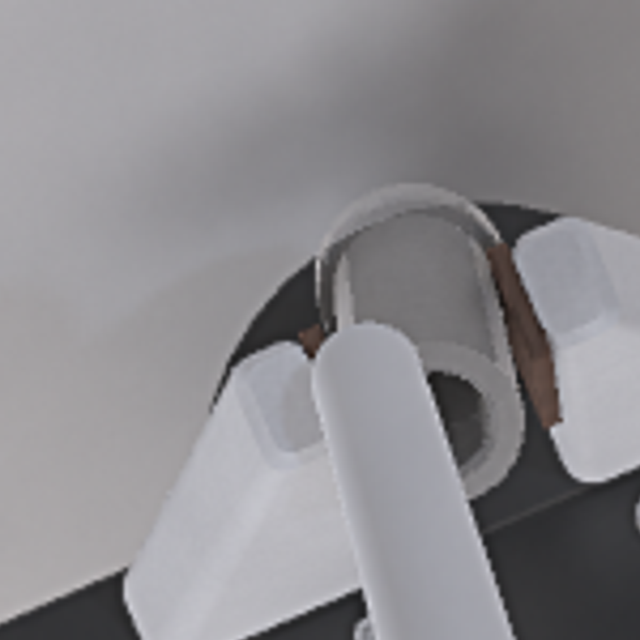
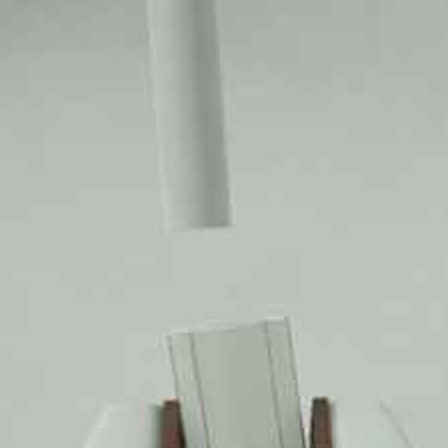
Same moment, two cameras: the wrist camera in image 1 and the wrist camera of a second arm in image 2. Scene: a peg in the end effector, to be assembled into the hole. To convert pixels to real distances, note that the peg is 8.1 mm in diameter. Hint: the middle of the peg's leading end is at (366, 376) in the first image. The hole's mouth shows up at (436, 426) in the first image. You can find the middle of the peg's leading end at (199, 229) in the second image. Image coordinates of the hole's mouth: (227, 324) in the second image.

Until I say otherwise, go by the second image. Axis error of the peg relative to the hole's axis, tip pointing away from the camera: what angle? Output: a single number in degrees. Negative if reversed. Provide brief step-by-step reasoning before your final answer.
Tip at (199, 229)
20 mm back along its center line: (186, 54)
If it were straight, that would be at (173, 56)
The difference has a component of 1.0 px nearer to the camera
At about 1.83 px/mm, that's 1.0 / 1.83 = 0.5 mm
Its tail end leans asin(0.5 / 20) = 1° that way, so its tip points further from the camera
Answer: 1

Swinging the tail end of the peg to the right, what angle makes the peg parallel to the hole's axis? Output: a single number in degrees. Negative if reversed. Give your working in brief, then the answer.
Tip at (199, 229)
20 mm back along its center line: (186, 54)
If it were straight, that would be at (173, 56)
The difference has a component of 12.7 px to the right
At about 8.49 px/mm, that's 12.7 / 8.49 = 1.5 mm
Its tail end leans asin(1.5 / 20) = 4° that way, so its tip points to the left
Answer: -4

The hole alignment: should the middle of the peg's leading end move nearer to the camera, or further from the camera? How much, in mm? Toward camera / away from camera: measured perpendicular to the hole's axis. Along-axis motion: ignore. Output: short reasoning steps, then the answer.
The second image: tip at (199, 229), hole at (227, 324)
The first image: tip at (366, 376), hole at (436, 426)
Let g be the gap along the axis, d the offset away from the second image's camera, and s the offset to the right in the second image
s ≈ -1.7 mm
In the second image it looks 11.8 mm out along the axis: 1.0 g + 0.05 d = 11.8
In the first image it looks -4.2 mm out along the axis: 0.46 g - 0.86 d - 0.22 s = -4.2
Solving: g = 11.2 mm, d = 11.3 mm
Answer: 11.3 mm nearer
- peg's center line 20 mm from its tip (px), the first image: (407, 512)
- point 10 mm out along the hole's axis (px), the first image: (446, 488)
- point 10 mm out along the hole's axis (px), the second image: (214, 234)
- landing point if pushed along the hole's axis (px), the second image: (213, 322)
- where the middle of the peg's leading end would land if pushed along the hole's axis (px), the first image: (358, 308)

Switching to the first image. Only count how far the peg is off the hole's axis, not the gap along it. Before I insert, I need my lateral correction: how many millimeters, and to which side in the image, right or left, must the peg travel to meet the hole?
4.7 mm, right
